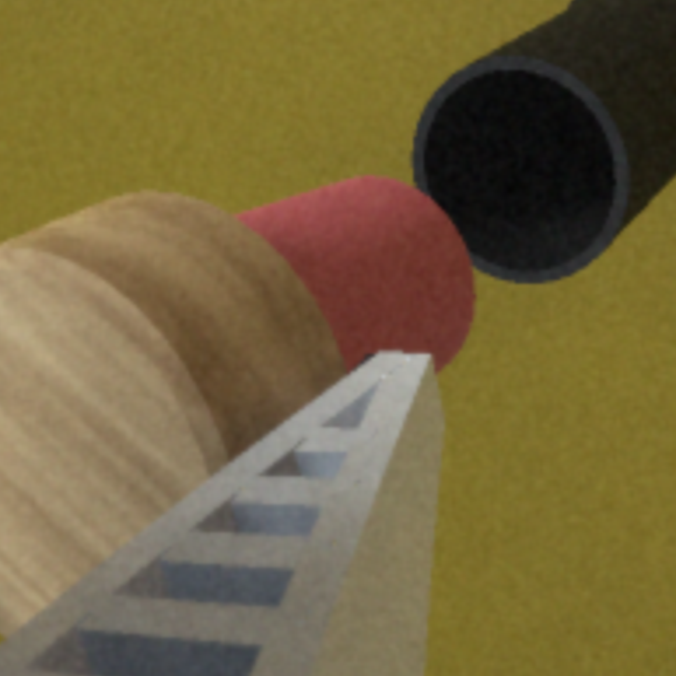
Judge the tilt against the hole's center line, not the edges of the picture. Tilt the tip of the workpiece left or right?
Left

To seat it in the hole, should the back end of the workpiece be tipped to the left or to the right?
right

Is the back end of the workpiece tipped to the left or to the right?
left

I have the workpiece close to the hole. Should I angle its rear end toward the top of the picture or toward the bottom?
Bottom

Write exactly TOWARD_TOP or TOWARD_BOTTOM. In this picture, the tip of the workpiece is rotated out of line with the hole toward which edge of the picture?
TOWARD_BOTTOM

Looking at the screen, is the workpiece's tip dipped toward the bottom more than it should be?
Yes
